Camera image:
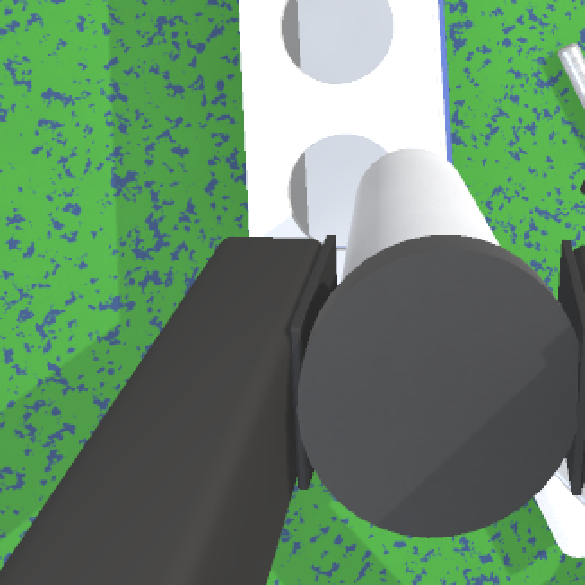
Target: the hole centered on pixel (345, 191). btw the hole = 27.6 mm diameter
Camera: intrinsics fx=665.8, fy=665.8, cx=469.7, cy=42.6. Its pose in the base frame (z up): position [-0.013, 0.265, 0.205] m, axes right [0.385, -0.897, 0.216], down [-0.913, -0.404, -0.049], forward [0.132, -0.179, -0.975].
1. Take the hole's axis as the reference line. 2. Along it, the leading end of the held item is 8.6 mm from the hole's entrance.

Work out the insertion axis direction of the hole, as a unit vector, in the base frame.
[0.10, -0.19, -0.98]

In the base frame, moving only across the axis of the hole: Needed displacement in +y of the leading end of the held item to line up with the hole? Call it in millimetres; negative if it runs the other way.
15.1

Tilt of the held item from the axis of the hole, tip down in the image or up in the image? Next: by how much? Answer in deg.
up, 3°

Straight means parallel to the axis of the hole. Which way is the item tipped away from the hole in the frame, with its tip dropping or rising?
rising

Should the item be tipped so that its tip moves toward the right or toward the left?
Its tip should move toward the right.

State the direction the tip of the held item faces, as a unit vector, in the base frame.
[0.09, -0.06, -0.99]

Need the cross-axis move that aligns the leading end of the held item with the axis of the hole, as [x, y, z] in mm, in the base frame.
[-5.6, 15.1, -3.5]

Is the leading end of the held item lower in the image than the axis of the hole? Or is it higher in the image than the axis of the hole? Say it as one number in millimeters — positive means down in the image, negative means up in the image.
0.8

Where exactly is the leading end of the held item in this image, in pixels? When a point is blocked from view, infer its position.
(411, 202)

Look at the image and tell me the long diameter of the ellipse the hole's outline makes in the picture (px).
117 px

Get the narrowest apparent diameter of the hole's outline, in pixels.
115 px

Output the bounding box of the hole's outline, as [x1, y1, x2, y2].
[287, 133, 402, 250]

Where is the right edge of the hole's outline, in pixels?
(403, 191)

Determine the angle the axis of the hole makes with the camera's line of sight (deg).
15°

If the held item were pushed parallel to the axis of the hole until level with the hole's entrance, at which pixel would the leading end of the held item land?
(414, 195)

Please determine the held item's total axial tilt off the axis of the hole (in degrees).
8°
